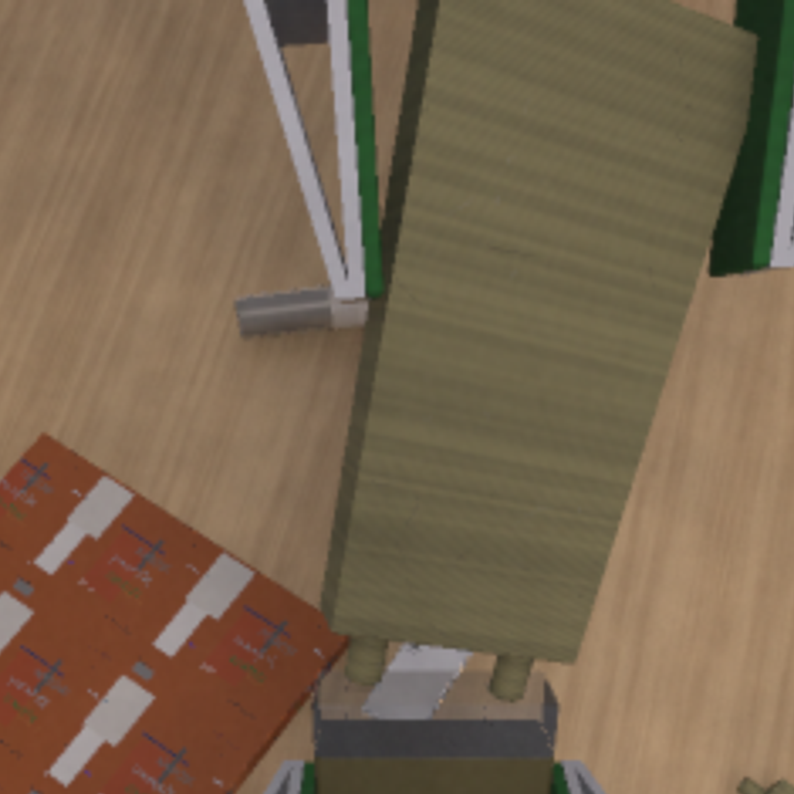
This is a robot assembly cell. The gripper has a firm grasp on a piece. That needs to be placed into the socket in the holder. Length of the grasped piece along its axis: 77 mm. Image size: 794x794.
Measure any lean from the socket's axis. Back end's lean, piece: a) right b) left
a
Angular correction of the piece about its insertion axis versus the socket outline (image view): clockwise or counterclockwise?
clockwise
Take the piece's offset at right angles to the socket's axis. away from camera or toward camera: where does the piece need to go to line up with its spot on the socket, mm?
away from camera, 10.0 mm
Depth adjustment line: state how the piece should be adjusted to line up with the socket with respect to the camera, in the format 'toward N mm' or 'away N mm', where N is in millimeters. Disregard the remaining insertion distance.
away 10.0 mm
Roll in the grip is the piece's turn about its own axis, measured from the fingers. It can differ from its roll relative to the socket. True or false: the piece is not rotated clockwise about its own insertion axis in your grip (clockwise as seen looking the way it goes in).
True
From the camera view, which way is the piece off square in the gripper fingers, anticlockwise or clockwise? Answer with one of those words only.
anticlockwise
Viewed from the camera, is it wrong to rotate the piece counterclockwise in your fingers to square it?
Yes
